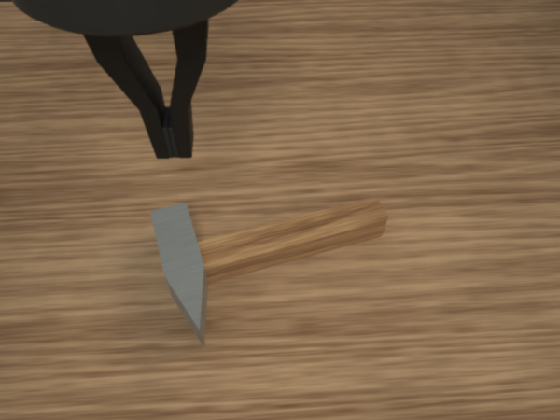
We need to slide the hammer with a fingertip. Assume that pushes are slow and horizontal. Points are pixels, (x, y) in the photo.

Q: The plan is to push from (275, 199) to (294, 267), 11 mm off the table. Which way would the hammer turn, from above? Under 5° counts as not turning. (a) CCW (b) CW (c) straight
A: b
